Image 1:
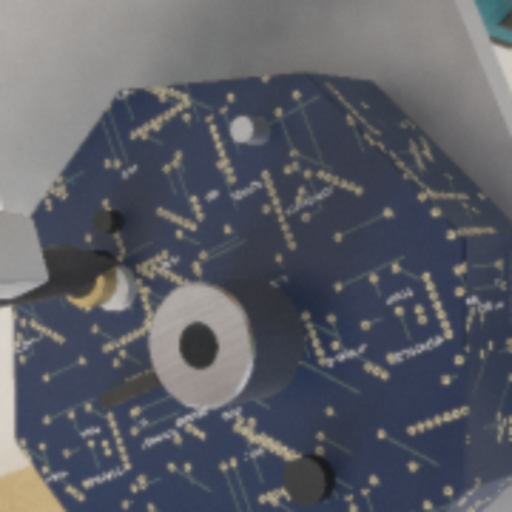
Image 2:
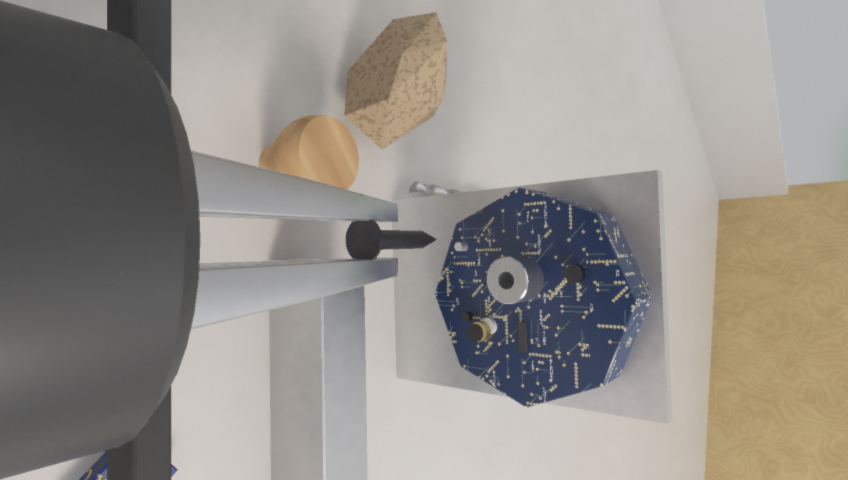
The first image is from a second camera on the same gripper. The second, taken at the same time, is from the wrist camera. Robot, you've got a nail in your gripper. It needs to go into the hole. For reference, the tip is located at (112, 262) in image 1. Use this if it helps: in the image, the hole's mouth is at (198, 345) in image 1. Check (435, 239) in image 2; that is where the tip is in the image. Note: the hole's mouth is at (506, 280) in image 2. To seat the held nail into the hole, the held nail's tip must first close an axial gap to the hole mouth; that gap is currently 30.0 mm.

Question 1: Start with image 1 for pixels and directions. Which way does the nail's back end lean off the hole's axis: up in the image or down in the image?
down
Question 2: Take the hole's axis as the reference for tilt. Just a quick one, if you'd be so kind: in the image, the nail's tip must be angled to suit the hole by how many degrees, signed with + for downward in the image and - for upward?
+4°
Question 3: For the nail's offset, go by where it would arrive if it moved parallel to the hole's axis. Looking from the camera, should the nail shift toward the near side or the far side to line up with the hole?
Far side
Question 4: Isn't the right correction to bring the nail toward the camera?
No
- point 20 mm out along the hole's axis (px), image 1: (97, 359)
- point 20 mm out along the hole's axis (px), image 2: (473, 284)
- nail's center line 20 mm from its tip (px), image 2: (393, 239)
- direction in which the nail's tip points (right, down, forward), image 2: [0.56, 0.00, 0.83]
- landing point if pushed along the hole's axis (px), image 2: (488, 239)
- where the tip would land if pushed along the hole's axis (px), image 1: (268, 254)
